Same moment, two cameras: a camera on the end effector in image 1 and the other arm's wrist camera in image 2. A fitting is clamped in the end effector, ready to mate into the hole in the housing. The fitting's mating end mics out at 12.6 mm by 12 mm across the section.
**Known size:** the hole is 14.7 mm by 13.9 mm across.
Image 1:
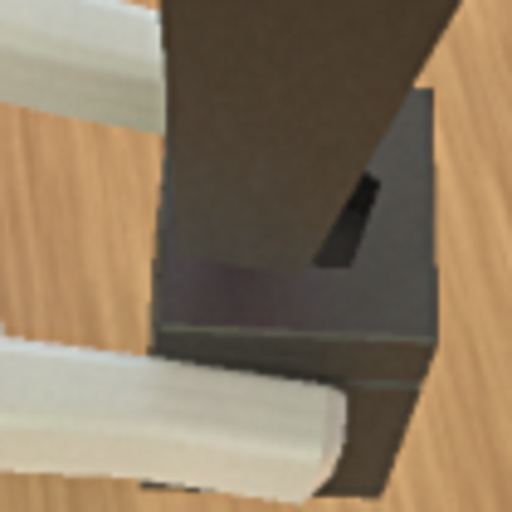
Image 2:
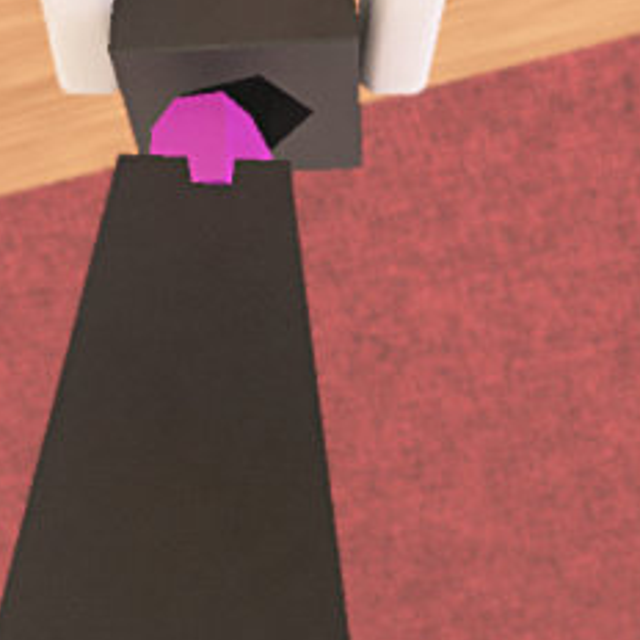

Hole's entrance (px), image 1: (301, 201)
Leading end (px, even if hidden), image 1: (248, 216)
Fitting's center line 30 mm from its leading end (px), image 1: (281, 56)
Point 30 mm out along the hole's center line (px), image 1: (337, 33)
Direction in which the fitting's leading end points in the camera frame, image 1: [-0.12, 0.55, 0.83]
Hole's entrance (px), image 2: (243, 115)
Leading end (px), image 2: (208, 114)
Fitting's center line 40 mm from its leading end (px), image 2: (183, 507)
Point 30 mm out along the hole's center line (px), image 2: (242, 380)
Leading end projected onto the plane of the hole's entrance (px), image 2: (209, 90)
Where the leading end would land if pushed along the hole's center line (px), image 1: (245, 231)

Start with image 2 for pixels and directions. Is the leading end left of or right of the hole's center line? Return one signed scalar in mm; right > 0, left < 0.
-4

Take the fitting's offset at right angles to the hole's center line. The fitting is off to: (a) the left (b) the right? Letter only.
a

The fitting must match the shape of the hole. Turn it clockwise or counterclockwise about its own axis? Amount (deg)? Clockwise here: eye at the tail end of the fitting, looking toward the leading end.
Counterclockwise, 7 deg

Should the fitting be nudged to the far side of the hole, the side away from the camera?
Yes

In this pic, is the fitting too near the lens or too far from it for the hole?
Too near

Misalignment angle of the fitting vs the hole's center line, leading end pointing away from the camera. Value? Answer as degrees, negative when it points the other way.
-1

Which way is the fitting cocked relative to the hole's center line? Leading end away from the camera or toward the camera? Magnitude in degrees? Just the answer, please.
Toward, 1 deg
